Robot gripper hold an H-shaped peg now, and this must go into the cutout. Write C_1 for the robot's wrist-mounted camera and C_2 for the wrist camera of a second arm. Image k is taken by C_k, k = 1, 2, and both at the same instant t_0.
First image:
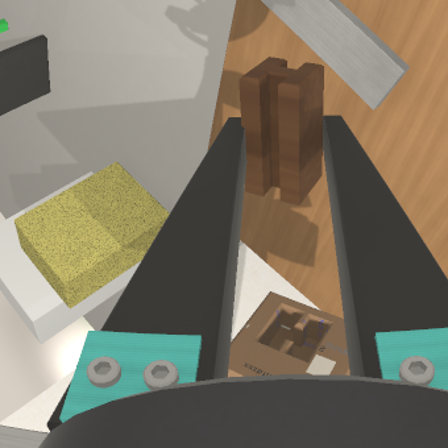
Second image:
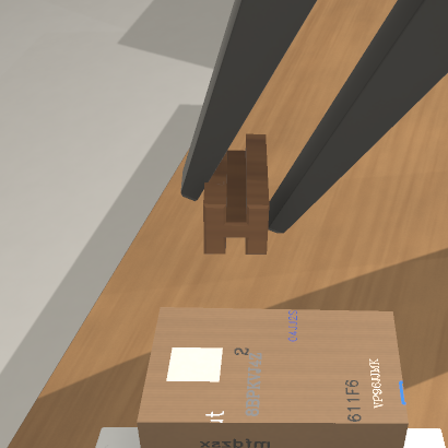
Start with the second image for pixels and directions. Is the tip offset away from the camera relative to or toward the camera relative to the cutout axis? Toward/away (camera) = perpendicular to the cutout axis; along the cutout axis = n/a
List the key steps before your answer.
The second image: tip at (236, 231), cutout at (258, 398)
The first image: tip at (284, 185), cutout at (294, 331)
Let g be the gap along the axis, d the offset away from the second image's camera, and s the offset to the right in the second image
s ≈ -7.6 mm
In the second image it looks 40.6 mm out along the axis: 0.77 g - 0.63 d - 0.02 s = 40.6
In the first image it looks 39.7 mm out along the axis: 0.65 g + 0.72 d - 0.24 s = 39.7
Solving: g = 55.0 mm, d = 3.0 mm
So: Away

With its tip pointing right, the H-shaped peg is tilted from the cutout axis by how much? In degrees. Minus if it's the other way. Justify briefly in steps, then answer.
Tip at (236, 231)
30 mm back along its center line: (236, 164)
If it were straight, that would be at (242, 165)
The difference has a component of 6.4 px left
At about 3.6 px/mm, that's 6.4 / 3.6 = 1.8 mm
Its back end leans asin(1.8 / 30) = 3° that way, so its tip points right
So: +3

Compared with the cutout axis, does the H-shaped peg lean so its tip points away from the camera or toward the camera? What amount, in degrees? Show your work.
Tip at (236, 231)
30 mm back along its center line: (236, 164)
If it were straight, that would be at (242, 165)
The difference has a component of 0.4 px toward the camera
At about 2.97 px/mm, that's 0.4 / 2.97 = 0.1 mm
Its back end leans asin(0.1 / 30) = 0° that way
So: 0 deg

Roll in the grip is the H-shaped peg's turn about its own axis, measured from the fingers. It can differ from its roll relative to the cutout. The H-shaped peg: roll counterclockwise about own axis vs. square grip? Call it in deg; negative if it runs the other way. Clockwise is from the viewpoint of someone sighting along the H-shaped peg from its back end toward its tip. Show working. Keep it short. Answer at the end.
Across its tip, its midline runs from (206, 231) to (265, 232)
Square in the fingers, that would run from (208, 221) to (262, 241)
So it's rolled about 25° clockwise
So: -25

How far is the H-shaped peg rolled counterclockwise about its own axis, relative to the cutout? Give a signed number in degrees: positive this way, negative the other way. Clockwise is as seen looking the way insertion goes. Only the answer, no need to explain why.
+2

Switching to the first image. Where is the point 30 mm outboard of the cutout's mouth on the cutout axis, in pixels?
(300, 266)

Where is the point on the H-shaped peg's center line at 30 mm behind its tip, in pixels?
(282, 85)

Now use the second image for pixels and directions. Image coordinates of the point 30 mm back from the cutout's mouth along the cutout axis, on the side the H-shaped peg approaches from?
(263, 292)

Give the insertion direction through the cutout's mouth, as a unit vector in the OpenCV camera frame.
[0.06, 0.62, -0.78]

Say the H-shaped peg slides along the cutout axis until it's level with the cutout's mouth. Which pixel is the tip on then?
(217, 407)

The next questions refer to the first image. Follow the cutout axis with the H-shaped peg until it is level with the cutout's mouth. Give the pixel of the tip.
(277, 317)
